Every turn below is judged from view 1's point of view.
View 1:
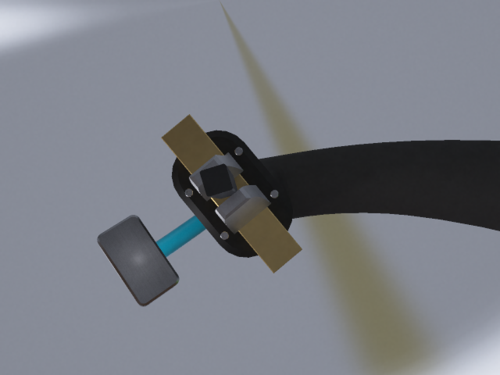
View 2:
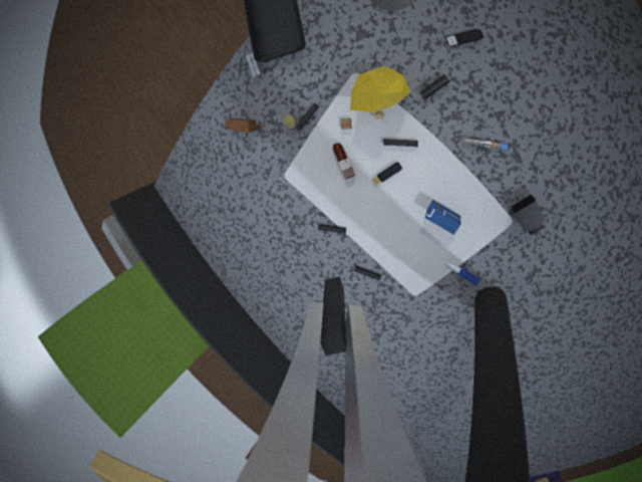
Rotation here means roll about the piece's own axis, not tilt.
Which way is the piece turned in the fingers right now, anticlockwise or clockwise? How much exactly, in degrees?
clockwise, 22.6 degrees
